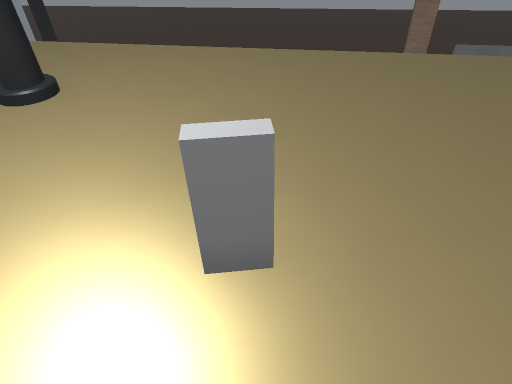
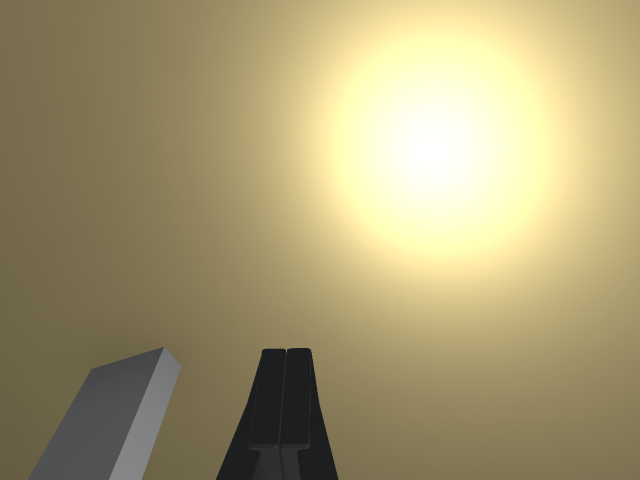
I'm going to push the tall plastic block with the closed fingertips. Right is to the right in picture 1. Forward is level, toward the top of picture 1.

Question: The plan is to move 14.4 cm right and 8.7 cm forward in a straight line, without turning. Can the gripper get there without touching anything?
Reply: No
